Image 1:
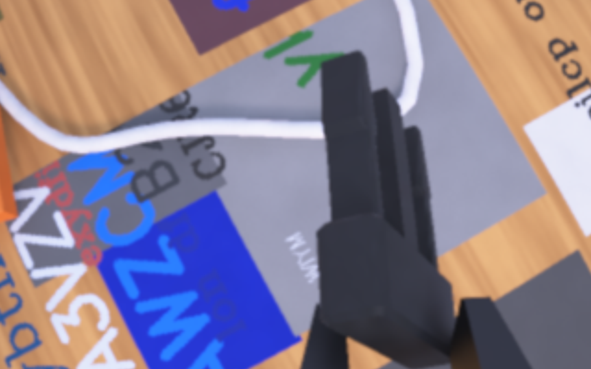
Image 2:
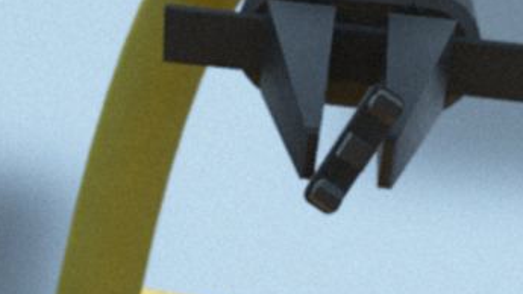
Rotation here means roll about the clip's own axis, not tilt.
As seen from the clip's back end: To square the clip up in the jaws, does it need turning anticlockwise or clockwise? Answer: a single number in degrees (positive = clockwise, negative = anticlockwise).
26.9
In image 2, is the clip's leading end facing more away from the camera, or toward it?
toward
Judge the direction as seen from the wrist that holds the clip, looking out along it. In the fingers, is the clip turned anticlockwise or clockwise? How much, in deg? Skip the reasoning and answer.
26.9 degrees anticlockwise
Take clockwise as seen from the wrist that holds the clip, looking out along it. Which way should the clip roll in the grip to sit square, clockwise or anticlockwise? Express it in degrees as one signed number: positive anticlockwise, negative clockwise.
-26.9
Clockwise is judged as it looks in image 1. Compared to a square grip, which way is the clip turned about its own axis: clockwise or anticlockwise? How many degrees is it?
26.9 degrees anticlockwise
